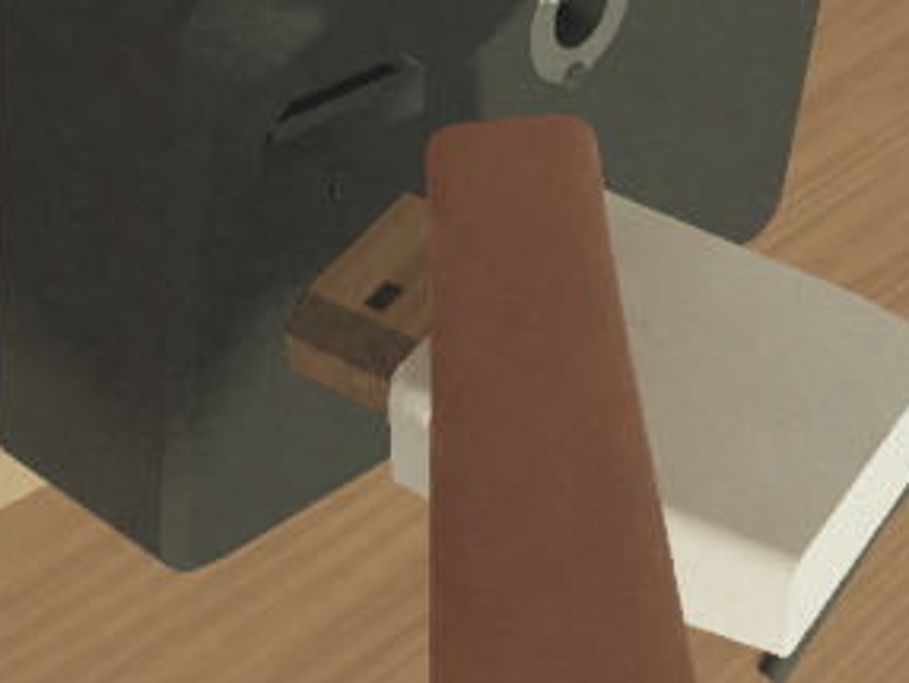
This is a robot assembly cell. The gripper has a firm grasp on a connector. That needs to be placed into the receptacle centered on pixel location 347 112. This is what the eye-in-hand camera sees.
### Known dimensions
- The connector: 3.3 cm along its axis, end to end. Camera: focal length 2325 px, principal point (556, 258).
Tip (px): (355, 266)
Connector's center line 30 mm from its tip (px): (818, 474)
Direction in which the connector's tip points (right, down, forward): [-0.85, -0.37, 0.38]
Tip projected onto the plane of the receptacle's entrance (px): (254, 207)
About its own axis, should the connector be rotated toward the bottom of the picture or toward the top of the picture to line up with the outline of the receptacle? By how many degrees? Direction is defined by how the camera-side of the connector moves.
Up, 12 degrees
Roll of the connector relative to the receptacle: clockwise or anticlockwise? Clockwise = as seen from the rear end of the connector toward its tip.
Anticlockwise
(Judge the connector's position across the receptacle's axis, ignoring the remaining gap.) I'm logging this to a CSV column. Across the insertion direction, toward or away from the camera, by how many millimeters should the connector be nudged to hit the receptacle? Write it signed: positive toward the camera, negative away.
-3.5
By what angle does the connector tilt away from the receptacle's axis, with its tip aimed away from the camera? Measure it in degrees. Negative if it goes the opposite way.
-6
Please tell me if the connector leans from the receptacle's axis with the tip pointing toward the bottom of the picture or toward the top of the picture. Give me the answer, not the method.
Down
